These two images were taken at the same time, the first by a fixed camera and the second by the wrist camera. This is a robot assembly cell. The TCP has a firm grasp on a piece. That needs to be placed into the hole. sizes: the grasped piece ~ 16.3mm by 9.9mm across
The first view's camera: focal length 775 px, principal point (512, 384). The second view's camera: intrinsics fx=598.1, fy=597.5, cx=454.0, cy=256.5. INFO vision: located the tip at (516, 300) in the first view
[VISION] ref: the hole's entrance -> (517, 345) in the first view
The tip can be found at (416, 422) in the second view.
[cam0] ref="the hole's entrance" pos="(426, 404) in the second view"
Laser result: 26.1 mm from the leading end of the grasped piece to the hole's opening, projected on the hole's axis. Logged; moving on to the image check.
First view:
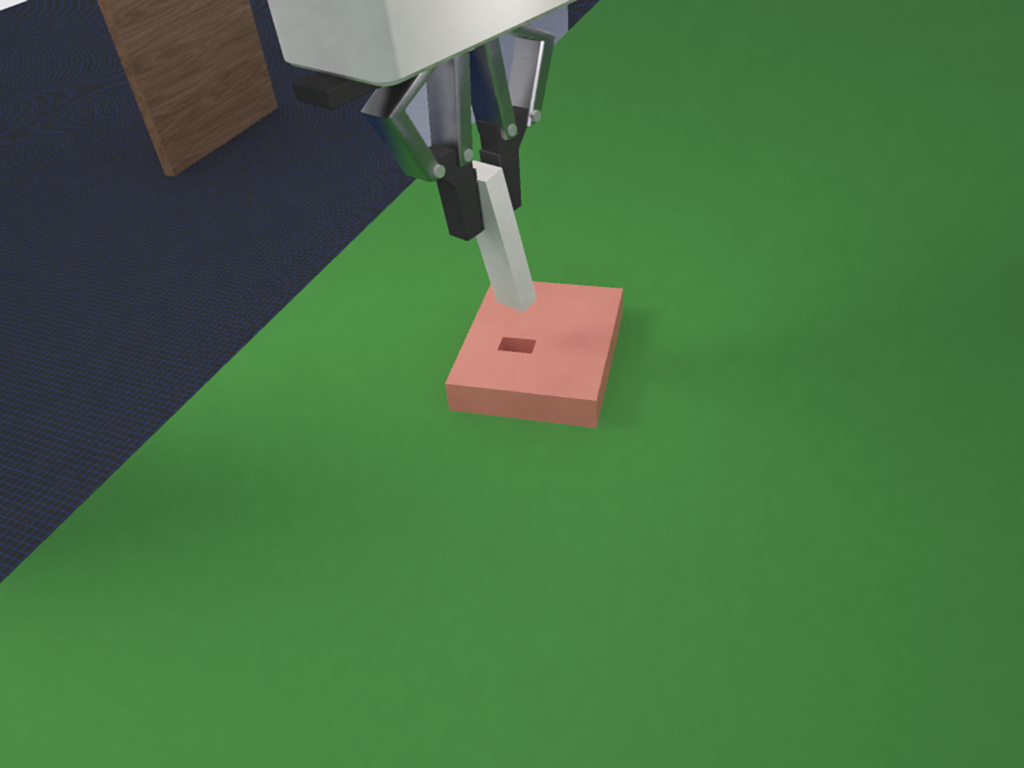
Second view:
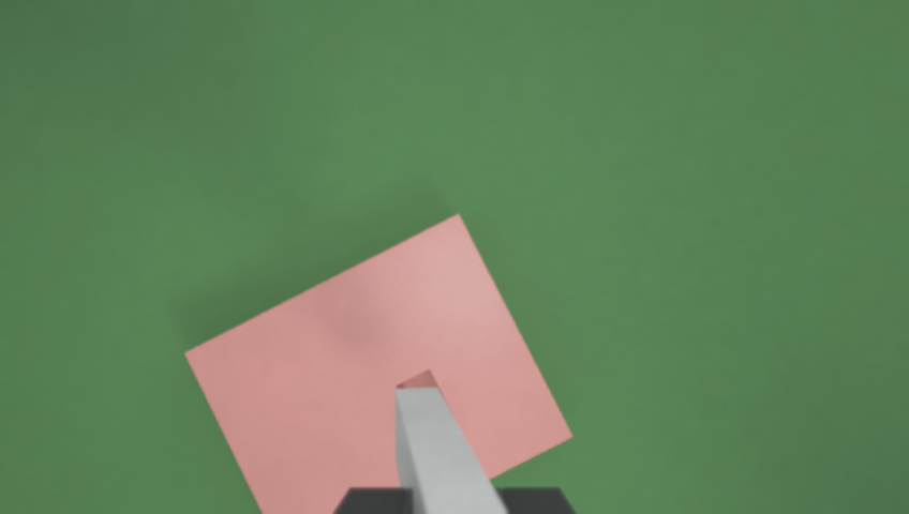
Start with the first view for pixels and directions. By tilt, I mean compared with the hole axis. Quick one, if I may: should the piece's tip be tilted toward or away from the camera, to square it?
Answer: Toward

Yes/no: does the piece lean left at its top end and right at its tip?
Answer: yes

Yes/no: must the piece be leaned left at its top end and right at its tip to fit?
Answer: no

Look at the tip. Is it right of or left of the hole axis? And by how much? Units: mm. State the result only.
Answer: Right, 1.5 mm

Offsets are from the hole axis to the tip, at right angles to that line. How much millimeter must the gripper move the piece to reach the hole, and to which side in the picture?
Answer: 1.5 mm to the left

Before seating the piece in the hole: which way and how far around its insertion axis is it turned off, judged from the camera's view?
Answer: clockwise 27°

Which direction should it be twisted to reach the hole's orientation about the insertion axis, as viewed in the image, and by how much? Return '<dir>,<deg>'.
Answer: counterclockwise,27
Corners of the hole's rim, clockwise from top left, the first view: (502, 336), (536, 340), (531, 353), (497, 350)
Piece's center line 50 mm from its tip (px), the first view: (490, 210)
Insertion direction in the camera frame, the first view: [0.07, 0.75, 0.66]
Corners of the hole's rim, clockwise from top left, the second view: (395, 385), (429, 368), (457, 423), (423, 440)
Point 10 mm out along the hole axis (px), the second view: (423, 412)
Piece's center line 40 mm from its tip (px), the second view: (439, 492)
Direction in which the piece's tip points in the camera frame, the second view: [-0.16, -0.02, 0.99]
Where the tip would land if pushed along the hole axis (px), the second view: (423, 399)
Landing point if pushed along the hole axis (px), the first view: (520, 345)

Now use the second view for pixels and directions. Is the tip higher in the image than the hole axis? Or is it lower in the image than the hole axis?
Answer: Higher
